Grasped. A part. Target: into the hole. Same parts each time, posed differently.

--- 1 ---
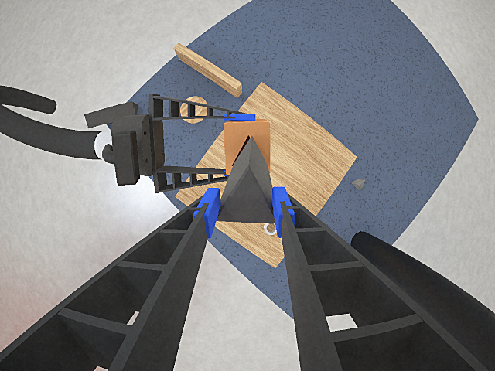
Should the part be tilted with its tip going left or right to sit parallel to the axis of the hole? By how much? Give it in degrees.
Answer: 0 deg

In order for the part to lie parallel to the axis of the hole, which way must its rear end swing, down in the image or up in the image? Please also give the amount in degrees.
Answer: 0 deg

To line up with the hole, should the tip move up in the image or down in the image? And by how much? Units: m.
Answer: 0.001 m down

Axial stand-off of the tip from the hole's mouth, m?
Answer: Can't tell exactly from nearly end-on: about 0.000 to 0.022 m. A look from the side would help.

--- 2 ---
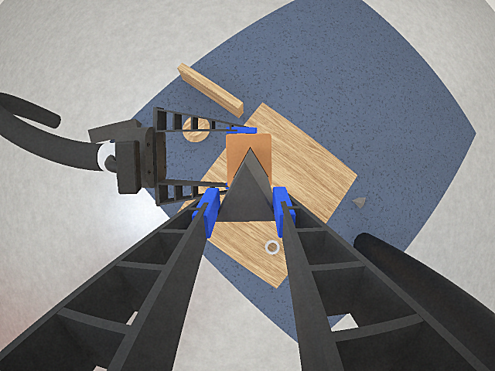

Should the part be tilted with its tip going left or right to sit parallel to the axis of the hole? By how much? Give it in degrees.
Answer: 0 deg

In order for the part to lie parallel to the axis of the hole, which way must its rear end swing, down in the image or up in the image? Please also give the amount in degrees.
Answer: 0 deg

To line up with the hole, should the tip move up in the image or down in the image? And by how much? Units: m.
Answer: 0.000 m

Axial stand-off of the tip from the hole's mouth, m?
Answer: Can't tell exactly from nearly end-on: about 0.000 to 0.022 m. A look from the side would help.

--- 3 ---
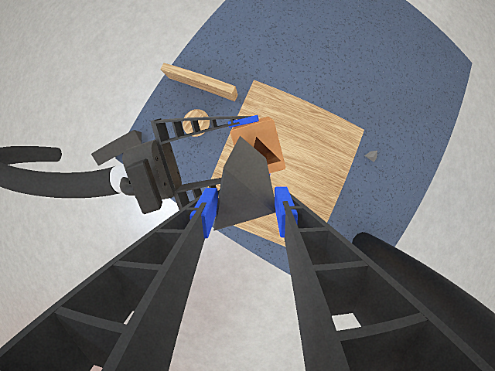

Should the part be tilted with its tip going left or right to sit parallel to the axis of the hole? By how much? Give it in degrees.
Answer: 1 deg left

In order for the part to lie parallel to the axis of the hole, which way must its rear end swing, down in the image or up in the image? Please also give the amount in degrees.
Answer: 1 deg down

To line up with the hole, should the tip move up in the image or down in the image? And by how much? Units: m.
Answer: 0.003 m down

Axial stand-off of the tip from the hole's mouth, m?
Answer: Can't tell exactly from nearly end-on: about 0.001 to 0.028 m. A look from the side would help.

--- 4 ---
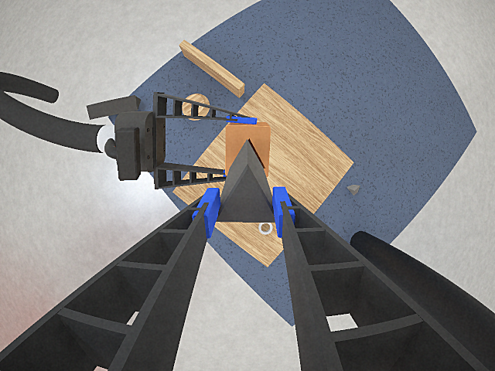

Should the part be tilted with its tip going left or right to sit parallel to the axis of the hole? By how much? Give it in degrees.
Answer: 2 deg right

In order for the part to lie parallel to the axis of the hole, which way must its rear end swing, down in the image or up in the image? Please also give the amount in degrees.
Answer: 3 deg down

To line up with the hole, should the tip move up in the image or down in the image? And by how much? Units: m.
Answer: 0.002 m down

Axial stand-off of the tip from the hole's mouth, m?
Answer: Can't tell exactly from nearly end-on: about 0.003 to 0.030 m. A look from the side would help.

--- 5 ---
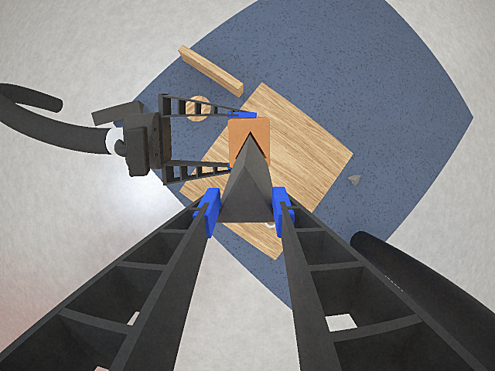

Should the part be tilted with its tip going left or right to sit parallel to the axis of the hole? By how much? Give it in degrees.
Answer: 0 deg

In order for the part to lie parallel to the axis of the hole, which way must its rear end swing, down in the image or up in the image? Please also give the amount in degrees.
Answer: 0 deg

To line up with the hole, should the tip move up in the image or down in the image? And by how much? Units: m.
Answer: 0.000 m

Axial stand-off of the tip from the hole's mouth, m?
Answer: Can't tell exactly from nearly end-on: about 0.023 to 0.052 m. A look from the side would help.

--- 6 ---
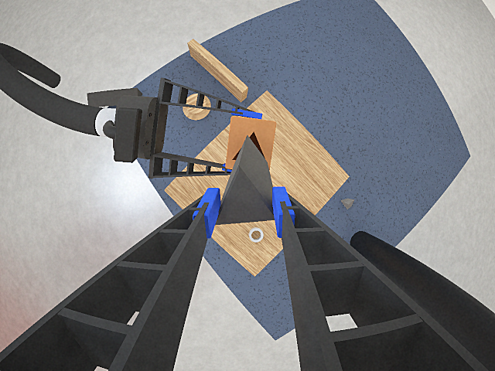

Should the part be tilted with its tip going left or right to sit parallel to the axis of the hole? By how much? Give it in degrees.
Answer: 1 deg left

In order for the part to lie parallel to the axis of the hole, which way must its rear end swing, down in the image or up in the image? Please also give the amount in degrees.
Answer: 4 deg up

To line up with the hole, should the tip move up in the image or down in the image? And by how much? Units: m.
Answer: 0.002 m up

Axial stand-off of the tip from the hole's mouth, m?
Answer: Can't tell exactly from nearly end-on: about 0.000 to 0.024 m. A look from the side would help.

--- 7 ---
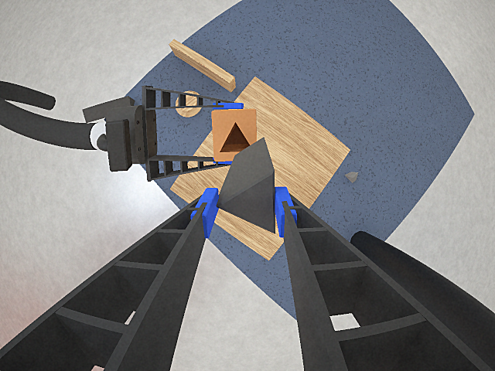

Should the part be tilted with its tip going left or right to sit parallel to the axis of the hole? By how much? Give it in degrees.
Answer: 0 deg

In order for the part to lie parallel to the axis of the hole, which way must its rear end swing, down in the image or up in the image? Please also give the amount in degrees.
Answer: 0 deg

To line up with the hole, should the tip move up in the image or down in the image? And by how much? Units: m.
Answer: 0.011 m up

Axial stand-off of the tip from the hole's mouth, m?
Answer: Can't tell exactly from nearly end-on: about 0.006 to 0.033 m. A look from the side would help.
